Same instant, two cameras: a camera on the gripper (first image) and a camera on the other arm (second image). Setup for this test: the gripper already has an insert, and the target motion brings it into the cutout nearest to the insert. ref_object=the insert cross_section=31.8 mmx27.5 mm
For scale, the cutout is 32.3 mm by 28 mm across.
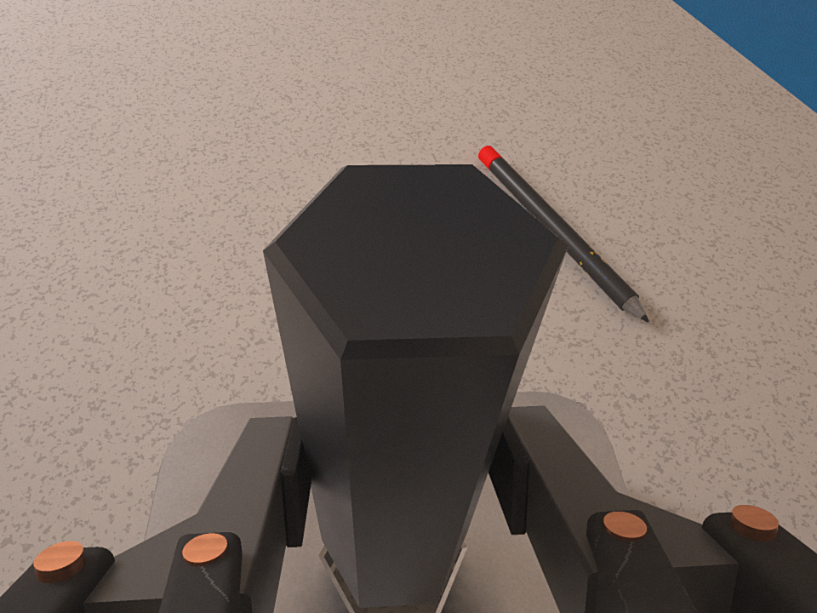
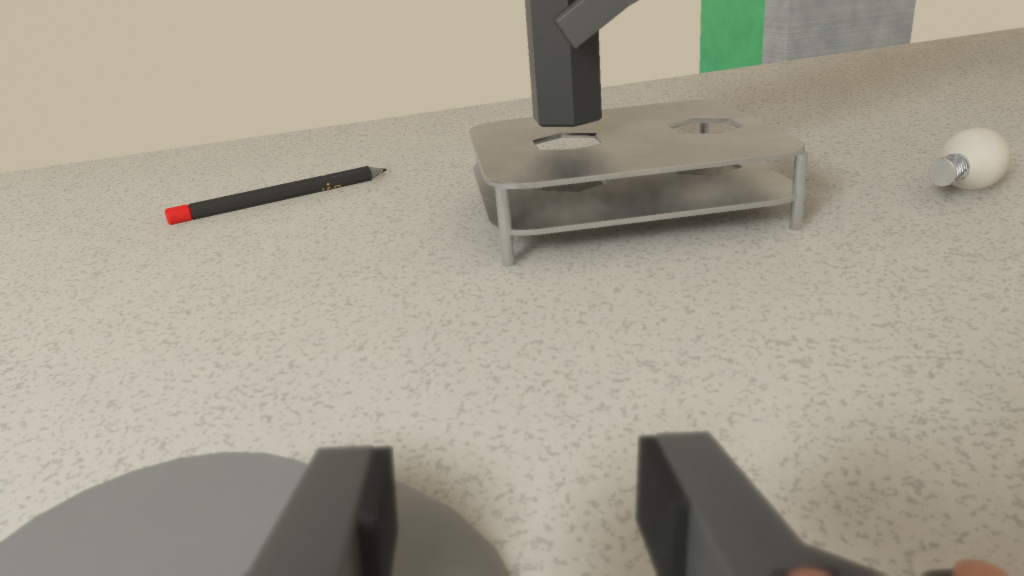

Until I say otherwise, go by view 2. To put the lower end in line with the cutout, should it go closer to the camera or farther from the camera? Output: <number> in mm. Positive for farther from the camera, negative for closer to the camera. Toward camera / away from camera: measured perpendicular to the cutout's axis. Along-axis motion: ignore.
-0.2

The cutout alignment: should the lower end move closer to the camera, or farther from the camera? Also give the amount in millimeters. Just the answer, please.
closer, 0.2 mm

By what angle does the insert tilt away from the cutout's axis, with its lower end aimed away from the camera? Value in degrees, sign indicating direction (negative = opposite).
-1

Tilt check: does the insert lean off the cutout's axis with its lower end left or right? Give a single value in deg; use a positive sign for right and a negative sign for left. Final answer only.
0

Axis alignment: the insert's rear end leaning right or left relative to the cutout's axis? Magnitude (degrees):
0°
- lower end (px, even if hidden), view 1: (394, 538)
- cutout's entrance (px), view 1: (393, 551)
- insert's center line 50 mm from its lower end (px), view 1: (403, 428)
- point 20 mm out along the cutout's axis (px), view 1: (394, 519)
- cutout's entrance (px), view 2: (568, 140)
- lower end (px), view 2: (567, 120)
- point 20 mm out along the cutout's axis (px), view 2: (565, 95)
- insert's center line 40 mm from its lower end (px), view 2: (561, 23)
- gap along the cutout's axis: 9.0 mm
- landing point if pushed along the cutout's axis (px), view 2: (568, 140)
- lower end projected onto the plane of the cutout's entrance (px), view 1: (394, 551)
